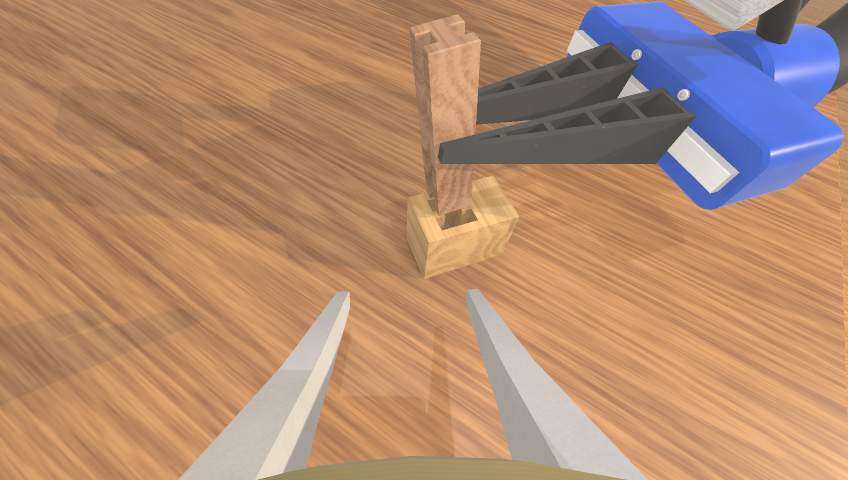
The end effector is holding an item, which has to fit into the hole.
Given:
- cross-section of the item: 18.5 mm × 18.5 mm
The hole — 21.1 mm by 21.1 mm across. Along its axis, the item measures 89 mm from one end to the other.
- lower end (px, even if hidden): [448, 198]
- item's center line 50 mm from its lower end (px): [446, 124]
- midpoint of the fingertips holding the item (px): [430, 135]
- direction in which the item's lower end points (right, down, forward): [0.07, 0.53, 0.85]
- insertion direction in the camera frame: [-0.06, 0.55, 0.83]
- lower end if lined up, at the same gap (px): [453, 206]
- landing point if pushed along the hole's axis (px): [447, 202]
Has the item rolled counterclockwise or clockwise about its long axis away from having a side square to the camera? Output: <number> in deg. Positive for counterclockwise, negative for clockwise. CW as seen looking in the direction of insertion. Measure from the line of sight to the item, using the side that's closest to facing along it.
21.1
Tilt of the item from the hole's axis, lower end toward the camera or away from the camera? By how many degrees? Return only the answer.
away, 3.0 degrees
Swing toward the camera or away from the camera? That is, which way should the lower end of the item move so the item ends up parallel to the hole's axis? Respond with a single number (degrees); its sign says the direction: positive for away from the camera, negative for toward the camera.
-3.0
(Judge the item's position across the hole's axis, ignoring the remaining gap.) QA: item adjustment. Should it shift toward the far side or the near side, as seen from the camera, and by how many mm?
Near side, 4.6 mm
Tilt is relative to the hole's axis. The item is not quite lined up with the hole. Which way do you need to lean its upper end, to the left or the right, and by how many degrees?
To the right, 7.3°
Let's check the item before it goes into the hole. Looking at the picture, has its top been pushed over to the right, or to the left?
Left
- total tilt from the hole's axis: 7.9 degrees
